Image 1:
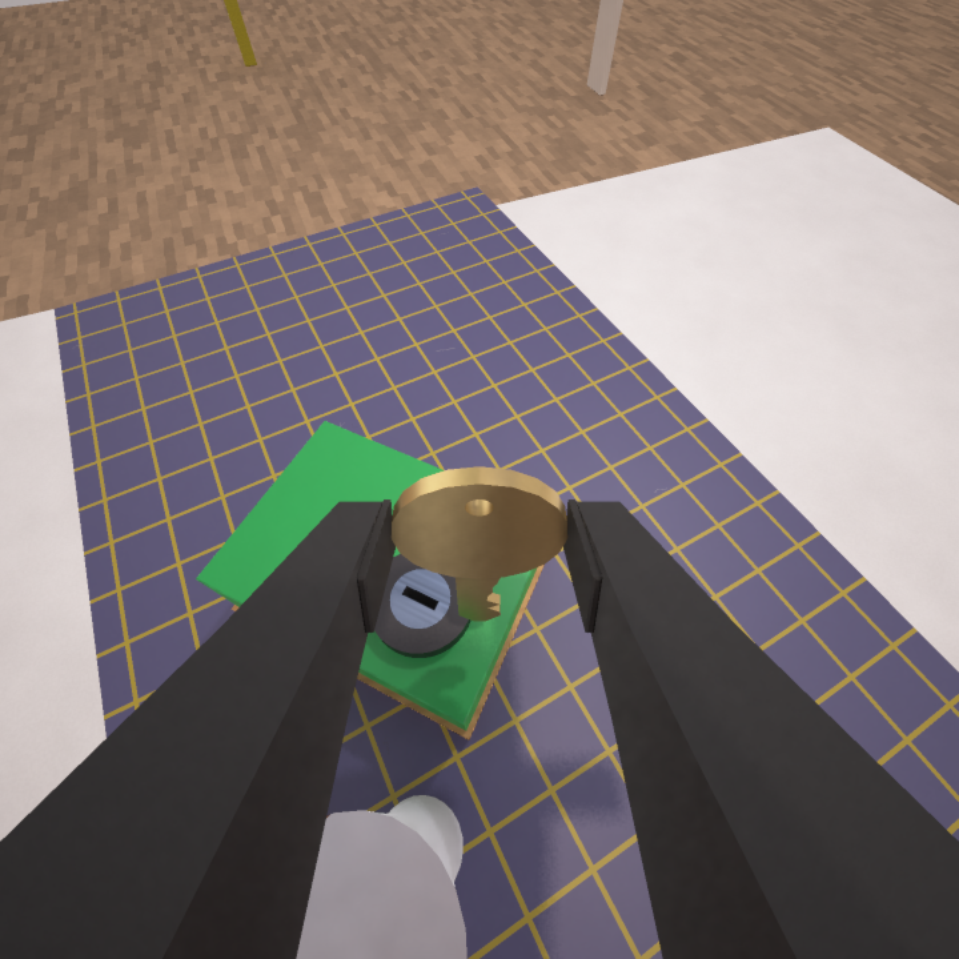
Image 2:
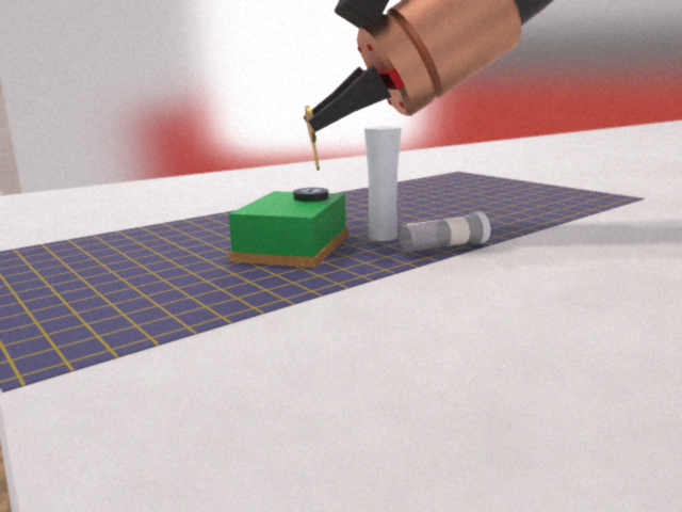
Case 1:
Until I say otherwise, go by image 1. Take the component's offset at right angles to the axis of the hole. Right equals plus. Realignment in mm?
-12.3 mm
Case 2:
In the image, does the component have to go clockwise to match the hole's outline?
Yes.
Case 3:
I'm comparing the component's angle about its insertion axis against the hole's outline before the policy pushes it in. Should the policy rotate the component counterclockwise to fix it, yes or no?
No.
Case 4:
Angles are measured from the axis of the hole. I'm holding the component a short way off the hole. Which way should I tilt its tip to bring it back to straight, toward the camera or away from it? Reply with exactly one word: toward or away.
away
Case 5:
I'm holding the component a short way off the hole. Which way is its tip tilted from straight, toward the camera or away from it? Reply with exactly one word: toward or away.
toward
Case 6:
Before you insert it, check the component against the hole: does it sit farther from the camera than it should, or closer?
Closer
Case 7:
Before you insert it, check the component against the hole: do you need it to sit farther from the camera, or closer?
Farther
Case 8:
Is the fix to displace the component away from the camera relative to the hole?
Yes
